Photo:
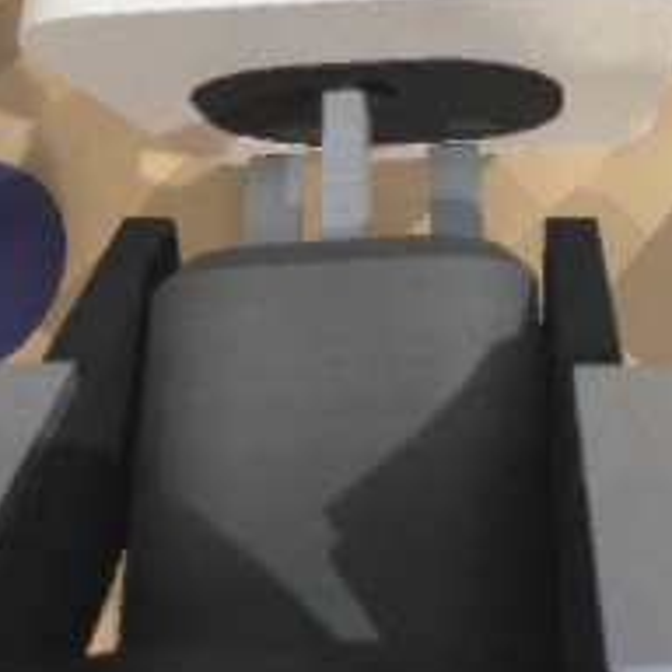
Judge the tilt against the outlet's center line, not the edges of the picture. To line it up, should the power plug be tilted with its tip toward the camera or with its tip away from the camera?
Tilt it 7° with its tip toward the camera.
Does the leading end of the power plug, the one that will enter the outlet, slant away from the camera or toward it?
away
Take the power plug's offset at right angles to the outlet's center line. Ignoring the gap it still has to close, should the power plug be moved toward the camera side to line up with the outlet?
No
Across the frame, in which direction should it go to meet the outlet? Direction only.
right
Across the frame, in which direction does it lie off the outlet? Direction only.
left
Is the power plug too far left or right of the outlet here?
left
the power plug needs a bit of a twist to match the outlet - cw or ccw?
ccw
